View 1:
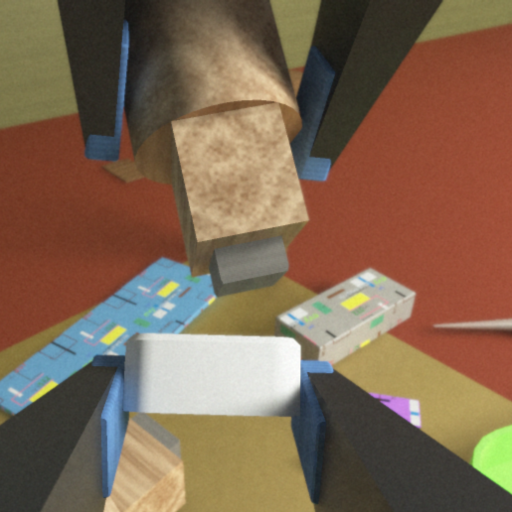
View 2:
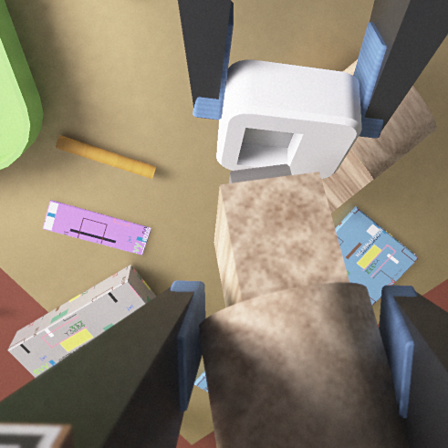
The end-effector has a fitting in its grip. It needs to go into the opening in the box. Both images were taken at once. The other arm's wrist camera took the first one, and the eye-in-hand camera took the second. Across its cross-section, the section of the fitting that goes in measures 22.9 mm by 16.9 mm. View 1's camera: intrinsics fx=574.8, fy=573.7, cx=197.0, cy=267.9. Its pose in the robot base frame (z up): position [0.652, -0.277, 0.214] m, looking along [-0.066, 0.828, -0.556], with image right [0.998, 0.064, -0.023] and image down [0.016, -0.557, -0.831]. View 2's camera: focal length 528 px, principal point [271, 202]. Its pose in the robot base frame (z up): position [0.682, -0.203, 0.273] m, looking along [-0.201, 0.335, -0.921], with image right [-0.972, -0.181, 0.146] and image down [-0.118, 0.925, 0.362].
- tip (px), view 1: [250, 284]
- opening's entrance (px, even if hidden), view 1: [231, 341]
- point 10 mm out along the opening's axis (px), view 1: [232, 303]
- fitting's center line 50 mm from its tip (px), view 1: [209, 110]
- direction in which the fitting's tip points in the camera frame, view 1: [0.21, 0.96, -0.19]
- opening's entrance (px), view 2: [268, 150]
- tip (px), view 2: [255, 184]
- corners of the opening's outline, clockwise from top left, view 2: [245, 127], [303, 134], [287, 170], [236, 164]
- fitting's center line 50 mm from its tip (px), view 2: [292, 355]
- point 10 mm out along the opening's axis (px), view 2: [267, 178]
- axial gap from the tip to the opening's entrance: 14.5 mm
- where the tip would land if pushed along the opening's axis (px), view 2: [256, 141]
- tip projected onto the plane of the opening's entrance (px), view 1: [249, 340]
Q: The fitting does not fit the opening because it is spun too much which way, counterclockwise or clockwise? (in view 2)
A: counterclockwise
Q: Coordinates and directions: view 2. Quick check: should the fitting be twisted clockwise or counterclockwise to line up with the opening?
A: clockwise
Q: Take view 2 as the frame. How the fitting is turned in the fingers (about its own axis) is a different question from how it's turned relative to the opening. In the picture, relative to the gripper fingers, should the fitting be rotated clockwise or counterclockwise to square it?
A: It should be rotated counterclockwise.
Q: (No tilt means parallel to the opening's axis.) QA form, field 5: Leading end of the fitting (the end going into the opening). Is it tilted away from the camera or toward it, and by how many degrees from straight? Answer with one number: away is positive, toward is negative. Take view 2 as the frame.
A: -2°
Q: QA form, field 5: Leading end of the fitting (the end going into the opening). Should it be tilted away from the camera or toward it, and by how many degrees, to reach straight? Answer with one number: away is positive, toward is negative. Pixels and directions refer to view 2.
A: 2°
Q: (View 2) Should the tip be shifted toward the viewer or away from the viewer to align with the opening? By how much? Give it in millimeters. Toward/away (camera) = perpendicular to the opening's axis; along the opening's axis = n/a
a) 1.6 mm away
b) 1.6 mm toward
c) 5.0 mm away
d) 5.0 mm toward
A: c
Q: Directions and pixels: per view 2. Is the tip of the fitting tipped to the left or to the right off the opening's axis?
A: left
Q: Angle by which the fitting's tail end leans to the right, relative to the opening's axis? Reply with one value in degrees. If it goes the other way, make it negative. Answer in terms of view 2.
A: +13
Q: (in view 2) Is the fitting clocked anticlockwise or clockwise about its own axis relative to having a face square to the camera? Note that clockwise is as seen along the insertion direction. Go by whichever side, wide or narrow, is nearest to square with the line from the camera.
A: clockwise
